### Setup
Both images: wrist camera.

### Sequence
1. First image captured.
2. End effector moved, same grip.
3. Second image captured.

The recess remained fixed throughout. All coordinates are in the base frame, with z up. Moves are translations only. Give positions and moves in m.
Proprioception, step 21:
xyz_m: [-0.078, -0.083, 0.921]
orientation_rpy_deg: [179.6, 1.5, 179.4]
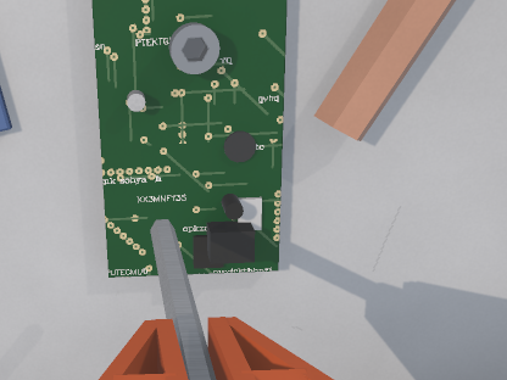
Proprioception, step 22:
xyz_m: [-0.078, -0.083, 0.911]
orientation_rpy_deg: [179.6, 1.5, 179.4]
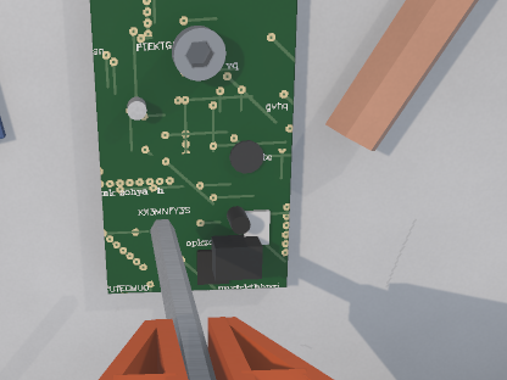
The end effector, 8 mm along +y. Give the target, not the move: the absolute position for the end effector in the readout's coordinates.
[-0.078, -0.075, 0.911]
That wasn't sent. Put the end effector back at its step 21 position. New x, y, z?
[-0.078, -0.083, 0.921]
